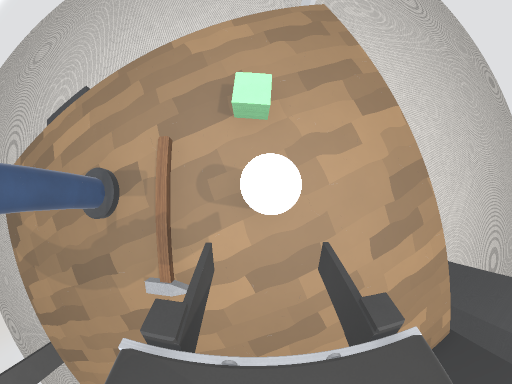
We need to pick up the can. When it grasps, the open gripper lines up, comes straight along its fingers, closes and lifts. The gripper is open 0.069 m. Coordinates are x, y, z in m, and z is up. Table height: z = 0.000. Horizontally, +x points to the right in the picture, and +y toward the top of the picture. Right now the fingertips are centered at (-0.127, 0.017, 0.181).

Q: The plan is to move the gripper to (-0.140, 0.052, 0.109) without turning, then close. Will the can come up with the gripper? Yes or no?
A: No

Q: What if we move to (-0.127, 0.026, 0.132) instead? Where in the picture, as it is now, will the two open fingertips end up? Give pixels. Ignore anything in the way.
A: (223, 232) and (303, 232)

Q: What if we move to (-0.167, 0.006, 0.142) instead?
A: (176, 256) and (257, 259)
